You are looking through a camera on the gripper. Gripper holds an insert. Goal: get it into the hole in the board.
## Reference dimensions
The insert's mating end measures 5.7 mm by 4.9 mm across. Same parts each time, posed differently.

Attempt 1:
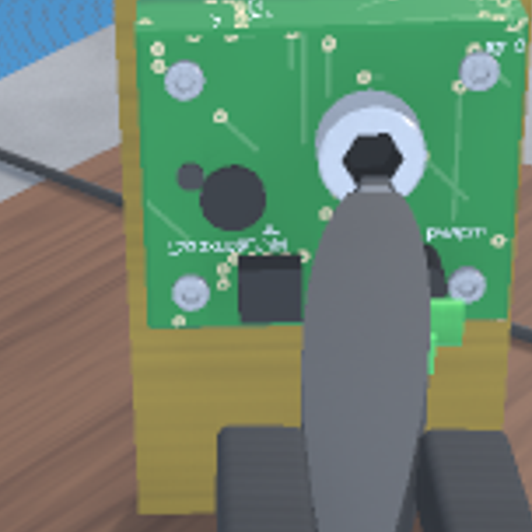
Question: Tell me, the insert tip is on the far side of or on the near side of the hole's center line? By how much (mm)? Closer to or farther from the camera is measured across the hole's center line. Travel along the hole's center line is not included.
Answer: far side, 1.4 mm
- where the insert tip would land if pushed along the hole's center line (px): (369, 173)

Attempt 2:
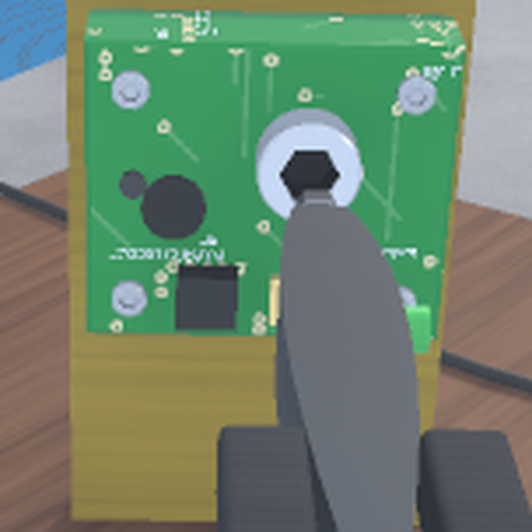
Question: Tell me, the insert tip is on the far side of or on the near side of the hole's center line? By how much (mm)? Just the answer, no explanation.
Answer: 0.0 mm
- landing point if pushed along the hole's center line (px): (309, 175)

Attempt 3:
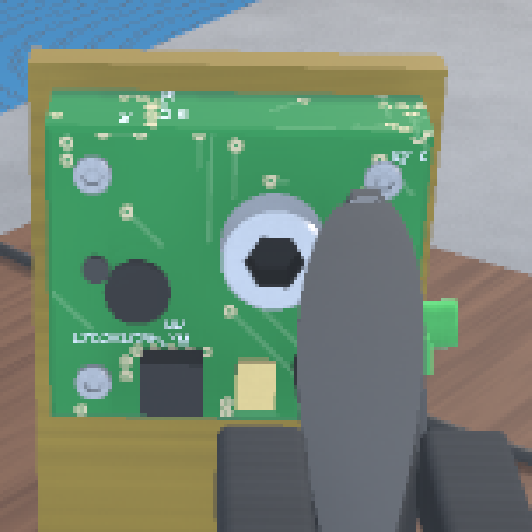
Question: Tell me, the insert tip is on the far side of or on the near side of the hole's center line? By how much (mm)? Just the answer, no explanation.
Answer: near side, 5.7 mm
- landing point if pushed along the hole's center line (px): (363, 199)

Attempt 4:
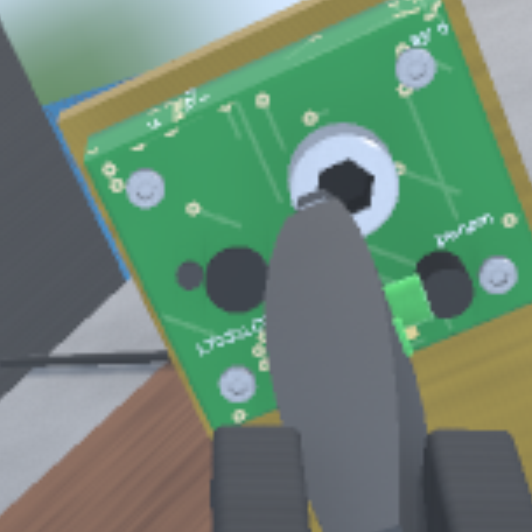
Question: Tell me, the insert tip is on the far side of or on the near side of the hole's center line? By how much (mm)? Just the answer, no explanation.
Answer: far side, 0.5 mm
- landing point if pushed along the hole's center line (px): (315, 202)

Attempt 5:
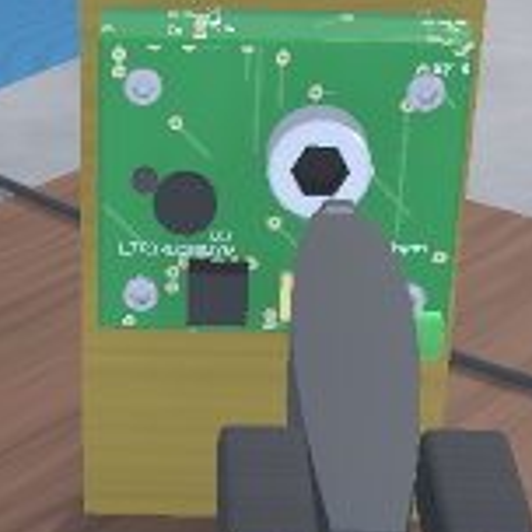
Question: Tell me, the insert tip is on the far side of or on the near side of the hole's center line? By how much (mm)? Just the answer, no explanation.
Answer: far side, 0.9 mm
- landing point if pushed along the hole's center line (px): (329, 176)

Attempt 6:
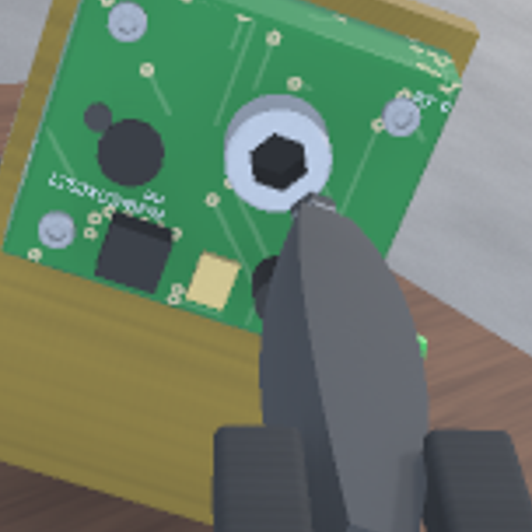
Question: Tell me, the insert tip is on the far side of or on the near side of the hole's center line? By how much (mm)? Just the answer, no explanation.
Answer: far side, 3.7 mm
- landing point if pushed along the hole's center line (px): (309, 188)

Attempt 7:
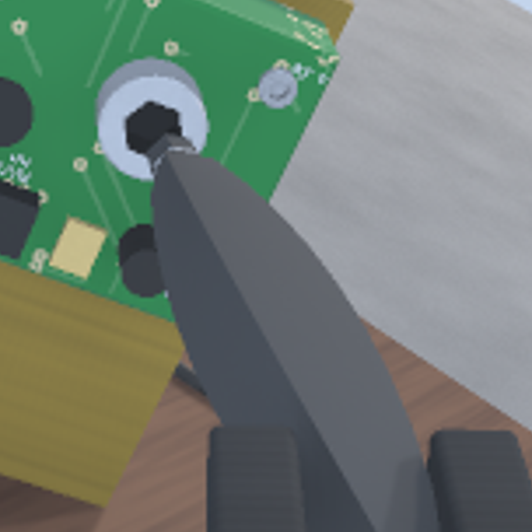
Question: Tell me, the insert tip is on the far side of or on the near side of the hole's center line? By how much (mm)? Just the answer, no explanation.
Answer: far side, 0.8 mm
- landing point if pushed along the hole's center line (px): (165, 135)

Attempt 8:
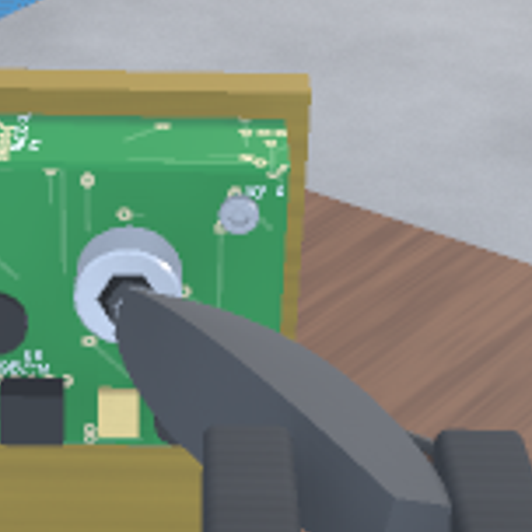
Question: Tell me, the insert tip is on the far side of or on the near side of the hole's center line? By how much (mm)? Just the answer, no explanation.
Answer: near side, 0.2 mm
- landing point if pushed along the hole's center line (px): (129, 298)
